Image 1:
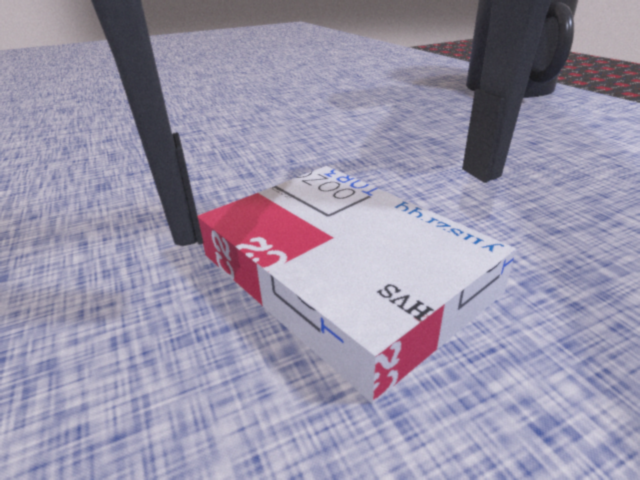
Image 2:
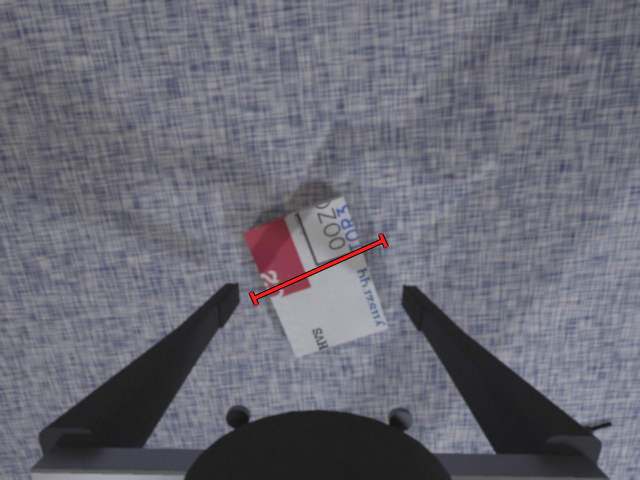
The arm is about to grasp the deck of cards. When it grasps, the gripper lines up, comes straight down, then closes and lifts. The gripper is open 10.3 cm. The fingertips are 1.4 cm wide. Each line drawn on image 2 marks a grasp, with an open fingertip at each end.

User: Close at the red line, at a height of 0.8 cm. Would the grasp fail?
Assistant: No.
